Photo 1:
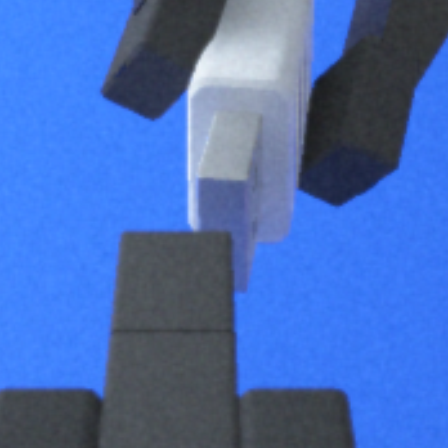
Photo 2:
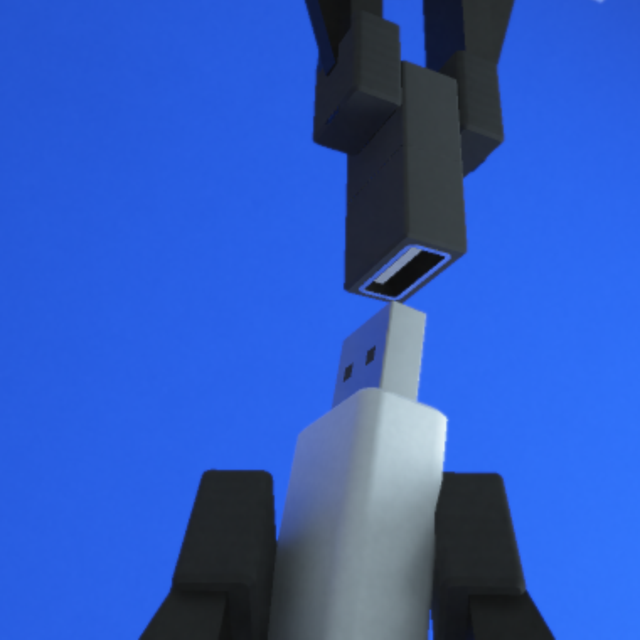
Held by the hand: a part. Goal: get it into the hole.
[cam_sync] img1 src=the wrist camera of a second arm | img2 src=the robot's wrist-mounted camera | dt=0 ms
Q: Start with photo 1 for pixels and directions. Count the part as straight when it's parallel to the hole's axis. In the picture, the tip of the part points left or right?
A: left

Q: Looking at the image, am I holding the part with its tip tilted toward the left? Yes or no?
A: Yes

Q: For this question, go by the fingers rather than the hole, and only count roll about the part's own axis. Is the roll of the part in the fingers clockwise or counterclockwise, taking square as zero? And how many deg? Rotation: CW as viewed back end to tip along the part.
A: clockwise, 28.8°

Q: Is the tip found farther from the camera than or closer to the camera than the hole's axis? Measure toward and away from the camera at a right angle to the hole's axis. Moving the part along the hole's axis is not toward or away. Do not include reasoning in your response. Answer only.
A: closer

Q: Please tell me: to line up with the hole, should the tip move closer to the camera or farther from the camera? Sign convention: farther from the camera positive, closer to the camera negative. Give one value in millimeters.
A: 1.7

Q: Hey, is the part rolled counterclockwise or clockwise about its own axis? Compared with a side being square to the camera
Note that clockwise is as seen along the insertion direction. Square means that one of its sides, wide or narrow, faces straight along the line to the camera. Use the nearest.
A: clockwise

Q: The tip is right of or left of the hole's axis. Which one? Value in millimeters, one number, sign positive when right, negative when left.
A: 3.8
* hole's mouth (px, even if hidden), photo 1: [176, 313]
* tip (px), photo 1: [221, 236]
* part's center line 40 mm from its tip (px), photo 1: [269, 43]
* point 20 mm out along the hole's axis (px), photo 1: [180, 186]
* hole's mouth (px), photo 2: [403, 273]
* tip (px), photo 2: [383, 326]
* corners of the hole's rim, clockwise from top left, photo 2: [362, 289], [411, 246], [446, 256], [395, 298]
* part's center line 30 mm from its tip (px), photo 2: [343, 603]
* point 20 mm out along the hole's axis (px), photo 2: [405, 431]
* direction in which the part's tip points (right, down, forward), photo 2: [0.14, -0.80, 0.59]
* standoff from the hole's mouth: 8.8 mm
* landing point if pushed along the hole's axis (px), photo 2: [383, 260]
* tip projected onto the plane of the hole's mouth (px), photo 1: [223, 296]
